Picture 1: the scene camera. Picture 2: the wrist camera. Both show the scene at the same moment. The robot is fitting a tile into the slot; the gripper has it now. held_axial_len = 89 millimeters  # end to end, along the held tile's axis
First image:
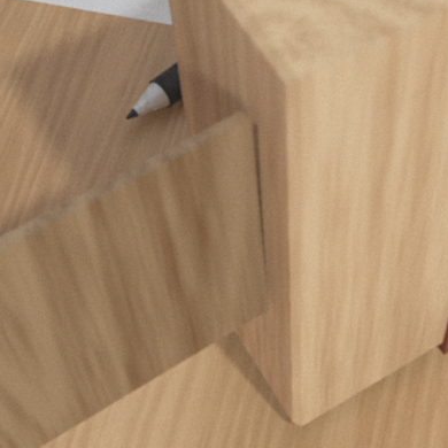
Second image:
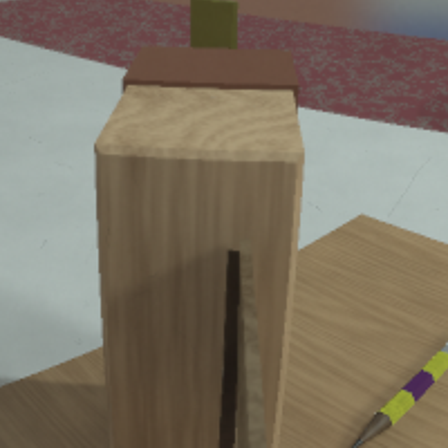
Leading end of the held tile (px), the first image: [258, 222]
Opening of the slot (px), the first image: [257, 221]
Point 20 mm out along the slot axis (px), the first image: [156, 273]
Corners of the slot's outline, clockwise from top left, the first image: [245, 109], [257, 126], [267, 308], [258, 294]
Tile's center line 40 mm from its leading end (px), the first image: [47, 341]
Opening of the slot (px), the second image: [231, 364]
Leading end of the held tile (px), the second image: [243, 353]
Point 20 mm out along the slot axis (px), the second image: [227, 425]
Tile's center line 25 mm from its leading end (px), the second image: [246, 432]
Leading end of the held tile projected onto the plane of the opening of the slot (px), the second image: [243, 350]
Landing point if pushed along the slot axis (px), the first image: [264, 219]
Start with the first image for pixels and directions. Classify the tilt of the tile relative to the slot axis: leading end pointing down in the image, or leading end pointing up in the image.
Up
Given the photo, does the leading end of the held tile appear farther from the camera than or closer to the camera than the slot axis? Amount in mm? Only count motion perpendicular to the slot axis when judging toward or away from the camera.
Closer, 5.2 mm
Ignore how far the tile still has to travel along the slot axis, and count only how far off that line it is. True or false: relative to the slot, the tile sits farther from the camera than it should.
False
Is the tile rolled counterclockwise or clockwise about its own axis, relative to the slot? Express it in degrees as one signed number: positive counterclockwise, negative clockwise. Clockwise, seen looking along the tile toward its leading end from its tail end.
2
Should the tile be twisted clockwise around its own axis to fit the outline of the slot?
Yes
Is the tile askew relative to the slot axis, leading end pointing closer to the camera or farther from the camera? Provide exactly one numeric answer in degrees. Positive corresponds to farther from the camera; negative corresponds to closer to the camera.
1
